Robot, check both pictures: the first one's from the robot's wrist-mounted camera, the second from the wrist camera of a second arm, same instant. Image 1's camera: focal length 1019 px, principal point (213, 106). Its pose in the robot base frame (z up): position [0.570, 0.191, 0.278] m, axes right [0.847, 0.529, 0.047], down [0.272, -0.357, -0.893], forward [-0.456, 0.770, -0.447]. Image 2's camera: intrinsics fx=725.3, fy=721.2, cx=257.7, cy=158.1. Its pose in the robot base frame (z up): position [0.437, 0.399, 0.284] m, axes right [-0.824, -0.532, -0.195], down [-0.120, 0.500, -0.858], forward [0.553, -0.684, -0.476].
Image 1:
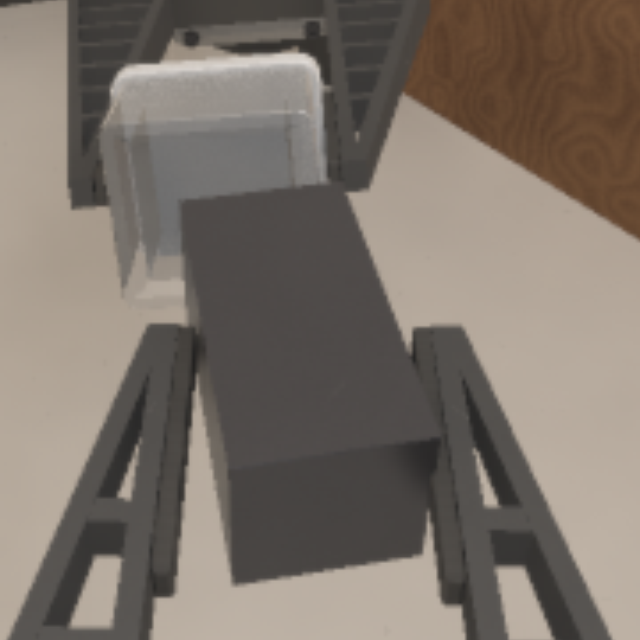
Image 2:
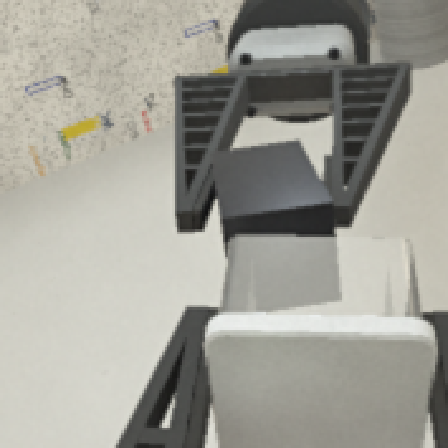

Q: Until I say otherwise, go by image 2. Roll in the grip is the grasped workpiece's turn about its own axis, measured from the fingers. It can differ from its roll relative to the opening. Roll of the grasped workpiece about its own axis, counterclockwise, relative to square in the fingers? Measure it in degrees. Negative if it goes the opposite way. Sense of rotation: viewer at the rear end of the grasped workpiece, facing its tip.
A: -2
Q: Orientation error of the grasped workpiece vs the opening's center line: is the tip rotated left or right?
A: Right
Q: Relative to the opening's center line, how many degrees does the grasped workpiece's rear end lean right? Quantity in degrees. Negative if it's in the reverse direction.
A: -10
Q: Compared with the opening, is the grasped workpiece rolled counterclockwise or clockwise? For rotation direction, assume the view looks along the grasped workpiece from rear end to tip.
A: Clockwise
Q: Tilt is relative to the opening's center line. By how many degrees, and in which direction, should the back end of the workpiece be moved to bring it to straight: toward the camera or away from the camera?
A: 17°, toward the camera
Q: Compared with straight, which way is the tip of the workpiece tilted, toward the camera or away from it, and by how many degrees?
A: Toward the camera, 17°
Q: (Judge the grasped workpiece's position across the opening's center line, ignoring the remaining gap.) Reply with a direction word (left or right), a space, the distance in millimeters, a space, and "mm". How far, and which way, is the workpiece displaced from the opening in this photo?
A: left 8 mm
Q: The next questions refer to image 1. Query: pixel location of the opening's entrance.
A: (214, 215)
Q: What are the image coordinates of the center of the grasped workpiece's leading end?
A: (261, 250)
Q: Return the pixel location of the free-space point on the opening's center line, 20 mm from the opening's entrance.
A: (204, 279)
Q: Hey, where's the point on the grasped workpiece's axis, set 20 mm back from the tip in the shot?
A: (289, 355)
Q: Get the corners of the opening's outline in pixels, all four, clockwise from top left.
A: (127, 148), (286, 137), (298, 279), (147, 287)
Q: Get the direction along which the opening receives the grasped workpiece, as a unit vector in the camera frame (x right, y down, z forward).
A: [0.07, -0.35, 0.93]
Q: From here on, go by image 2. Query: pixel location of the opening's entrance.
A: (319, 298)
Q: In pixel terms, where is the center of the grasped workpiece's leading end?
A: (282, 260)
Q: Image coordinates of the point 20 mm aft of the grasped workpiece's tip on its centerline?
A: (270, 222)
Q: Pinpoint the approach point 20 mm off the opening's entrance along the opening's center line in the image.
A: (319, 231)
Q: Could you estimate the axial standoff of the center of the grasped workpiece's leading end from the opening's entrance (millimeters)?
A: 11
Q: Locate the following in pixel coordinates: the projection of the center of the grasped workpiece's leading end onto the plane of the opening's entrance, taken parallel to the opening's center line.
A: (280, 300)
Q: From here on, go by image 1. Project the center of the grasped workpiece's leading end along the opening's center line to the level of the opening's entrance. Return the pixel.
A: (263, 215)
